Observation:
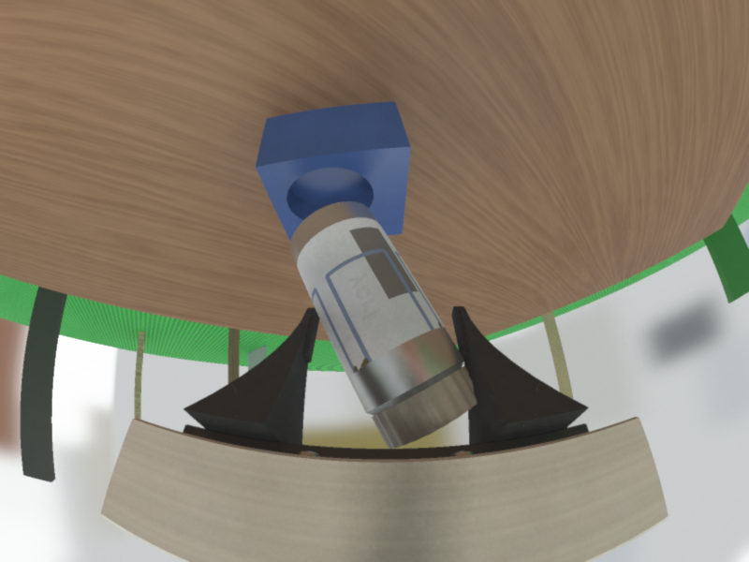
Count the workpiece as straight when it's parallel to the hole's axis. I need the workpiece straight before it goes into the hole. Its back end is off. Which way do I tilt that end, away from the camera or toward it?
Away from the camera.
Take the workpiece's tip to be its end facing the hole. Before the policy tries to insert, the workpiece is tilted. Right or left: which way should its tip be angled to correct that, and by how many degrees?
Right, 20 degrees
